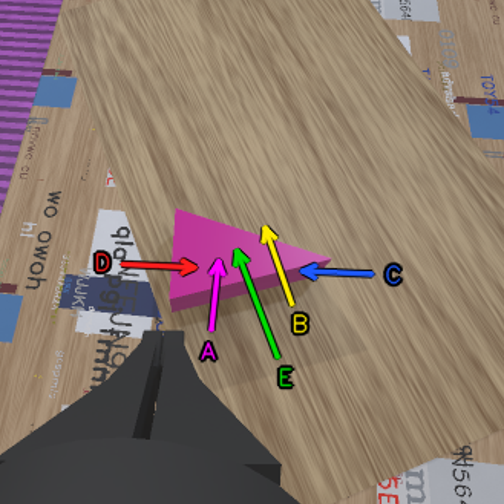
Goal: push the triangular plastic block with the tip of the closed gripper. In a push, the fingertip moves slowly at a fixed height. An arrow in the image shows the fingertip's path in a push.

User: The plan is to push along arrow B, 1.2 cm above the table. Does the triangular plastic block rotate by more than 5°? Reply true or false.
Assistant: true

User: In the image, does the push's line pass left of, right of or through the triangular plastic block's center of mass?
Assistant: Right of it

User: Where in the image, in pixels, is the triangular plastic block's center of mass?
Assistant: (223, 263)

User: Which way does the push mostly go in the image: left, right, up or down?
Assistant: up

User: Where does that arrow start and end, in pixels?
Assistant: From (292, 304) to (265, 228)
